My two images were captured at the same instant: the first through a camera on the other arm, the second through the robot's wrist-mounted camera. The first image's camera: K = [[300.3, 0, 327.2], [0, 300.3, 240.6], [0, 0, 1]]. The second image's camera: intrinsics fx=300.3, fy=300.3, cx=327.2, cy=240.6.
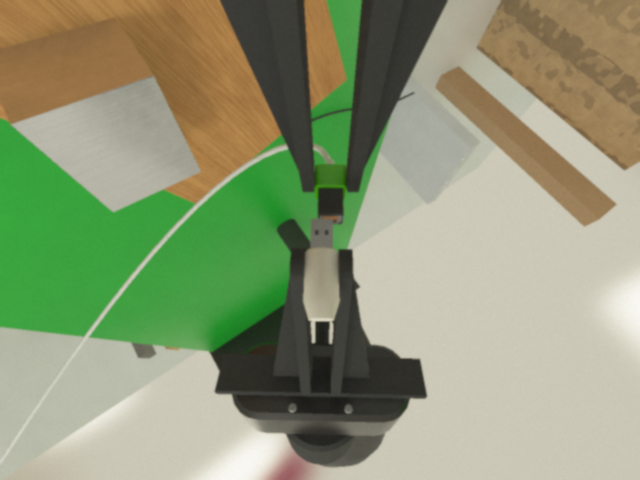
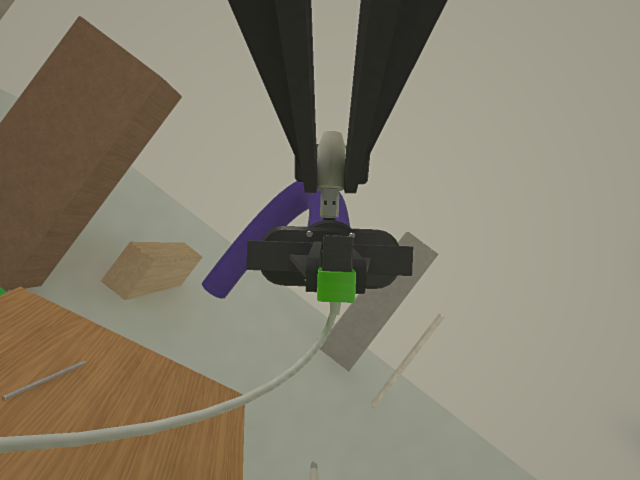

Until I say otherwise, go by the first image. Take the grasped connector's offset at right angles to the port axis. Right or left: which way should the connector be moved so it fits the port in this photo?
right

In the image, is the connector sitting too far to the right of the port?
No

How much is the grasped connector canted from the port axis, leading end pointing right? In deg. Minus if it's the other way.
0

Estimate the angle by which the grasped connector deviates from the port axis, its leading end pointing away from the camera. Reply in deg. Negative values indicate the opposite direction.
2

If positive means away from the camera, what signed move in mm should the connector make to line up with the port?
+15.1 mm

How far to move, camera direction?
15.1 mm away from the camera.
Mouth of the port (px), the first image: (330, 219)
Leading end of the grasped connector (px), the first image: (322, 222)
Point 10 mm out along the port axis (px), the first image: (330, 241)
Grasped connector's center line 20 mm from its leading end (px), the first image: (321, 273)
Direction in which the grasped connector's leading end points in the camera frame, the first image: [0.00, -0.93, 0.37]
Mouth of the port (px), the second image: (337, 235)
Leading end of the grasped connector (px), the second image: (329, 217)
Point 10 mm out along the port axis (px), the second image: (339, 209)
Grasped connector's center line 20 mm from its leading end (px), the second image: (330, 170)
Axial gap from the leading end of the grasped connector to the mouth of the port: 7.8 mm
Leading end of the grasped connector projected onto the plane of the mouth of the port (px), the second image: (328, 235)
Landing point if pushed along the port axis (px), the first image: (322, 204)
